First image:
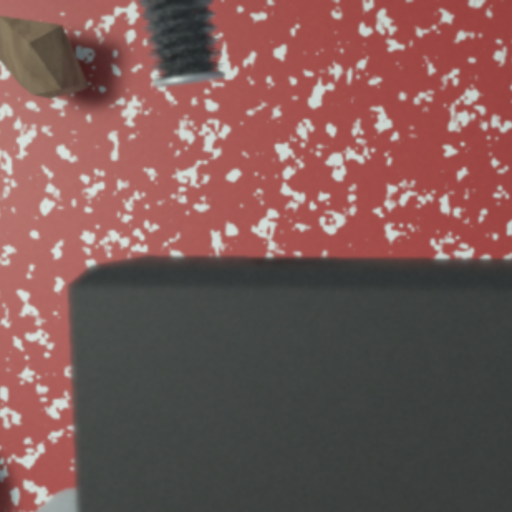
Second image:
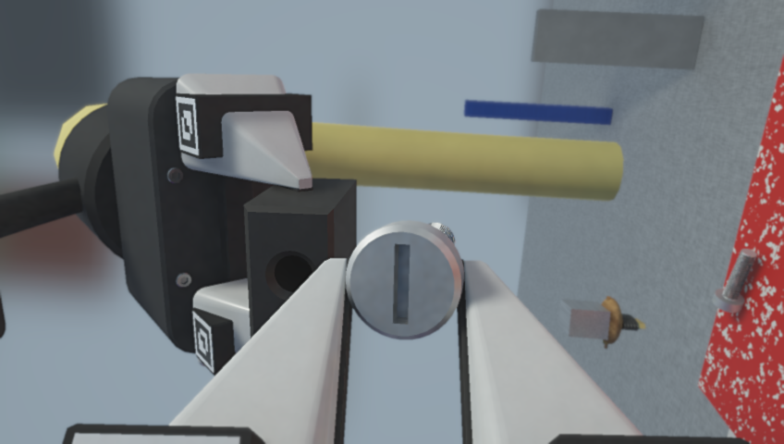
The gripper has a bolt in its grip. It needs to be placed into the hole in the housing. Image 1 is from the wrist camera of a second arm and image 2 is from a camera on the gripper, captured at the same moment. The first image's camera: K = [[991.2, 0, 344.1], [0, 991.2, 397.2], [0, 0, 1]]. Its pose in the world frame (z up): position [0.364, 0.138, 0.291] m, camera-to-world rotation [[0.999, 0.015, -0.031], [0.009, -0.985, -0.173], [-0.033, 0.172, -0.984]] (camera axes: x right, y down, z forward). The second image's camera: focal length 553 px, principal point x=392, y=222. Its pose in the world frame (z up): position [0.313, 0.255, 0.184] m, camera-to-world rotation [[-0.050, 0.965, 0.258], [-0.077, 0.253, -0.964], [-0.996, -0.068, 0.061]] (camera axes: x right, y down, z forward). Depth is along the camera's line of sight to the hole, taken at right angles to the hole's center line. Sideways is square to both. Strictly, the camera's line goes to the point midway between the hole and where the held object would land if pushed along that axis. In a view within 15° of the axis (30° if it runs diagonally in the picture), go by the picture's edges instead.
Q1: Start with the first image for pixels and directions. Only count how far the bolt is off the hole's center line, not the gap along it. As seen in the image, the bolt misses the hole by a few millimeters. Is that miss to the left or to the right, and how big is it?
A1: To the left, 11.7 mm
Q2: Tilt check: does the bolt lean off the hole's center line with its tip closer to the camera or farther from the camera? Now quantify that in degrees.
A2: 6° farther
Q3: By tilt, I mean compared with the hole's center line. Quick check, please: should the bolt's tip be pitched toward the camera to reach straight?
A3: Yes
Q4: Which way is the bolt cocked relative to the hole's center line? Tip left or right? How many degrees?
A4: 9° right
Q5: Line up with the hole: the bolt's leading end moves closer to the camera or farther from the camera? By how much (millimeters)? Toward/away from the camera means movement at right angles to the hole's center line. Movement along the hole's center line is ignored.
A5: 34.4 mm closer
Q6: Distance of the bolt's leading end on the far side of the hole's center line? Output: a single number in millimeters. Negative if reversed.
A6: 34.4
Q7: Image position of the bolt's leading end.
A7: x=190, y=82
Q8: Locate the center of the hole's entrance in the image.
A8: x=323, y=261
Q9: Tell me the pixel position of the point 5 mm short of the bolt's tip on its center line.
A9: x=181, y=32
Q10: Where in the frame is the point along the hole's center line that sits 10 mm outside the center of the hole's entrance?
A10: x=324, y=126
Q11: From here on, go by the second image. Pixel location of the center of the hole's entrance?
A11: x=291, y=276
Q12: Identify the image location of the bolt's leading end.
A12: x=435, y=242
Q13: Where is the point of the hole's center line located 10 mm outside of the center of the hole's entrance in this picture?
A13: x=279, y=292
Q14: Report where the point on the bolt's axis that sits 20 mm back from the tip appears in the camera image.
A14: x=420, y=260
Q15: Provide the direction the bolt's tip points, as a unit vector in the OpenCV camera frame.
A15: [0.19, -0.11, 0.98]
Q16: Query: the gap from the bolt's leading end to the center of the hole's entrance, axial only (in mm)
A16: 17.3
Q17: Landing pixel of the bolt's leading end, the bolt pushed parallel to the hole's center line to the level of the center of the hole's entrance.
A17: x=435, y=219
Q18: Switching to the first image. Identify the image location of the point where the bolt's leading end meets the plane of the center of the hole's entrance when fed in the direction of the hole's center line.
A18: x=192, y=247
